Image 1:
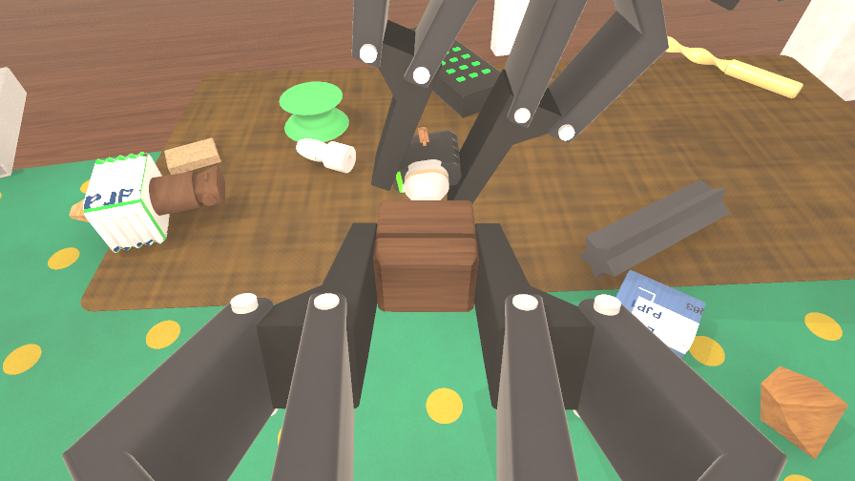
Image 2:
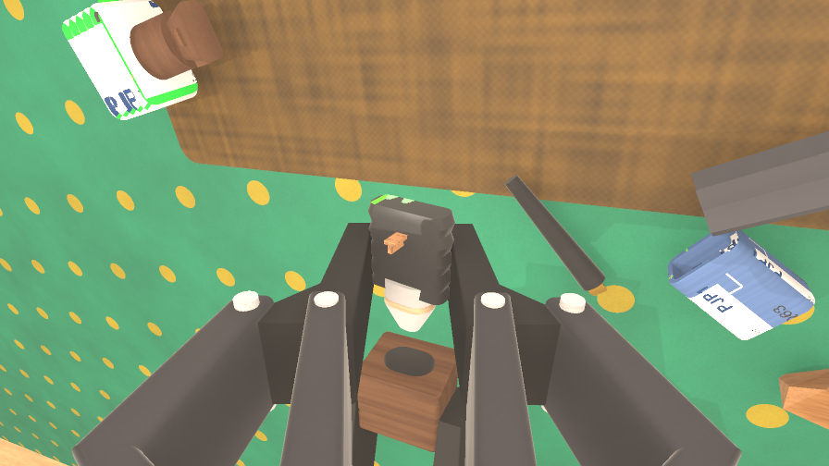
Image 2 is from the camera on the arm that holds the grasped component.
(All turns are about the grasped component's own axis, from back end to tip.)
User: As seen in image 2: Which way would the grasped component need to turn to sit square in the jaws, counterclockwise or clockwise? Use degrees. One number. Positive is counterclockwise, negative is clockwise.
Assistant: +32
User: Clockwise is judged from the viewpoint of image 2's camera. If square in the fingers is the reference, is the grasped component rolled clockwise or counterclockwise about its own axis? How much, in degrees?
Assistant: 32 degrees clockwise
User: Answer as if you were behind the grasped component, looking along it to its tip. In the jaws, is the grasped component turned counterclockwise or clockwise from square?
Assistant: clockwise
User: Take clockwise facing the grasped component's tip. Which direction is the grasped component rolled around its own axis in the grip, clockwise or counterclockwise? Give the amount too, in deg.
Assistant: 32 degrees counterclockwise
